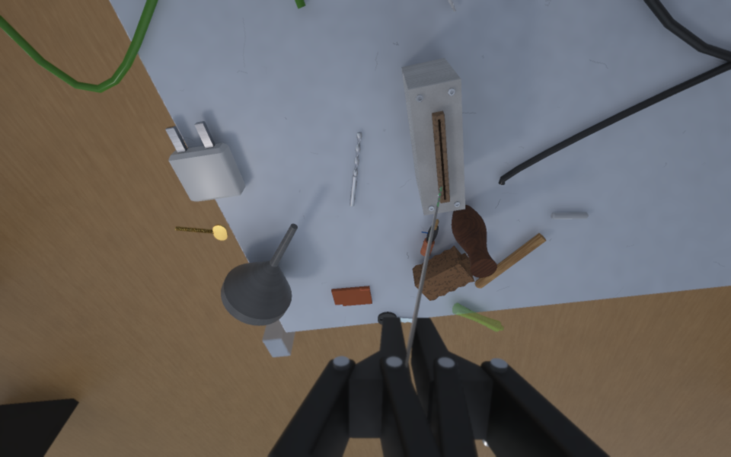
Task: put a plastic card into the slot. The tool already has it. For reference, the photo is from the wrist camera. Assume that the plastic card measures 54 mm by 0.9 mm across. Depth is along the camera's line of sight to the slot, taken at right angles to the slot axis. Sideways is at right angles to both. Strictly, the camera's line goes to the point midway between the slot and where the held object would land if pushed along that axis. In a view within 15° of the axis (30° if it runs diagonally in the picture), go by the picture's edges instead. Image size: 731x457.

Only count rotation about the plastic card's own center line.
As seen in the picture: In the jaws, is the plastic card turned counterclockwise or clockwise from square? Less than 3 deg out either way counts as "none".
none
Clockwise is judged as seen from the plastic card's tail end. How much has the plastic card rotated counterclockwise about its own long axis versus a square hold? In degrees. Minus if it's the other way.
+2
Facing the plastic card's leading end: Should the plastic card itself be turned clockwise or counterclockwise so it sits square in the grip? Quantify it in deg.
2 deg counterclockwise
